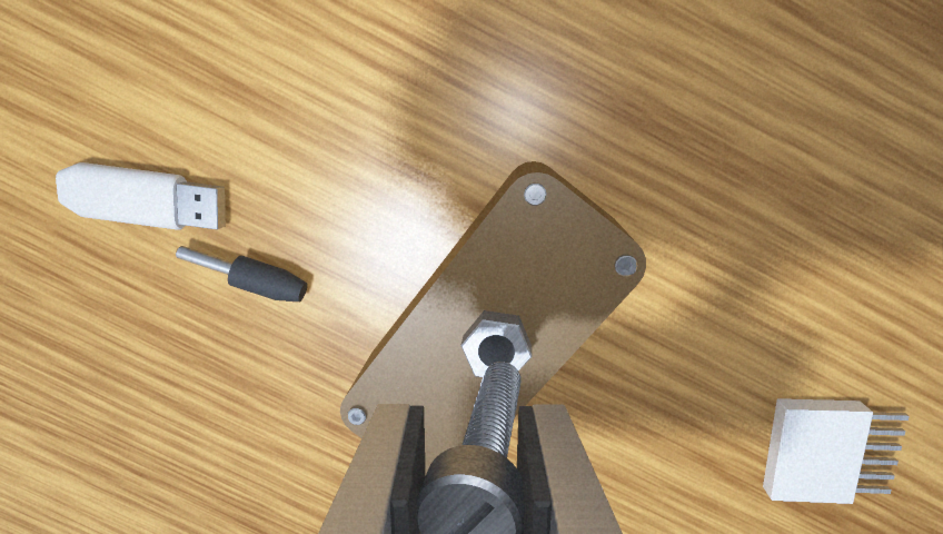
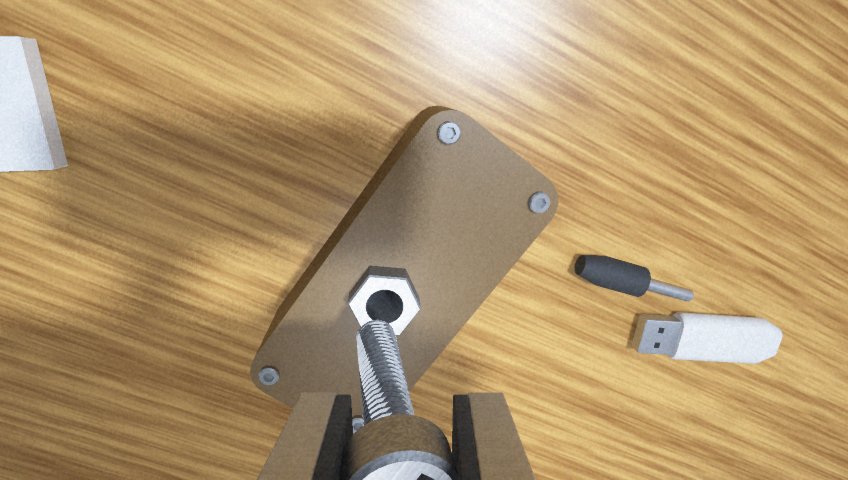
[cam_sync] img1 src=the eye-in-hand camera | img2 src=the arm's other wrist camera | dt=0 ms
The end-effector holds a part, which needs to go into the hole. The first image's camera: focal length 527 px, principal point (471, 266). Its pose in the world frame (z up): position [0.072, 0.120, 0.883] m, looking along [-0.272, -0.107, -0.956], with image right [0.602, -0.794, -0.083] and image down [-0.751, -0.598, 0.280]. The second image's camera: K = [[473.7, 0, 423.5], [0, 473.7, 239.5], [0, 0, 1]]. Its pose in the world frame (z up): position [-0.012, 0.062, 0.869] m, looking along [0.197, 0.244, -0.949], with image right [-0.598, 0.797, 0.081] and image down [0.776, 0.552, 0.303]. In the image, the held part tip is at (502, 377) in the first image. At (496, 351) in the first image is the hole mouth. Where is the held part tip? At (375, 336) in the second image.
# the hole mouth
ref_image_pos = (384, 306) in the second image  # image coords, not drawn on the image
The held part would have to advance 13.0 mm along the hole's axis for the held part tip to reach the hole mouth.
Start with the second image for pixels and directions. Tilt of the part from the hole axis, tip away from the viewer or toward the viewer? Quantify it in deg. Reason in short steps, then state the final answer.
Tip at (375, 336)
30 mm back along its center line: (391, 437)
If it were straight, that would be at (372, 439)
The difference has a component of 1.1 px toward the viewer
At about 5.72 px/mm, that's 1.1 / 5.72 = 0.2 mm
Its back end leans asin(0.2 / 30) = 0° that way
So: 0 degrees
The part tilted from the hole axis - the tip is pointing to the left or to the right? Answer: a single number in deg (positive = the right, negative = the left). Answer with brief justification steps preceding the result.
Tip at (375, 336)
30 mm back along its center line: (391, 437)
If it were straight, that would be at (372, 439)
The difference has a component of 19.2 px to the right
At about 6.95 px/mm, that's 19.2 / 6.95 = 2.8 mm
Its back end leans asin(2.8 / 30) = 5° that way, so its tip points to the left
So: -5
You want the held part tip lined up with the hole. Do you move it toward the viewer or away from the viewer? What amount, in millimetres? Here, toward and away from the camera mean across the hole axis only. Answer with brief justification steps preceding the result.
The second image: tip at (375, 336), hole at (384, 306)
The first image: tip at (502, 377), hole at (496, 351)
Let g be the gap along the axis, d the offset away from the second image's camera, and s the offset to the right in the second image
s ≈ -1.8 mm
In the second image it looks 5.9 mm out along the axis: 0.43 g + 0.9 d + 0.02 s = 5.9
In the first image it looks 5.2 mm out along the axis: 0.43 g - 0.9 d + 0.02 s = 5.2
Solving: g = 13.0 mm, d = 0.4 mm
So: 0.4 mm toward
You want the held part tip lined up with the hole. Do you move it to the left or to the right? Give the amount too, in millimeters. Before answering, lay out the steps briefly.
Tip at (375, 336), hole at (384, 306)
Gap along the axis ≈ 13.0 mm
Pushed straight in, it lands at (376, 308)
Its miss has a component of 7.9 px to the left
Scale that way ≈ 4.36 px/mm
Offset = 7.9 / 4.36 = 1.8 mm
So: 1.8 mm right
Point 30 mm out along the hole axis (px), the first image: (490, 423)
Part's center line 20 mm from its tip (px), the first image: (489, 431)
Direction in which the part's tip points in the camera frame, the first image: [0.17, -0.28, 0.94]
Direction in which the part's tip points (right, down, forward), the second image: [-0.17, -0.30, 0.94]
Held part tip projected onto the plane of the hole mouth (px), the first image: (504, 351)
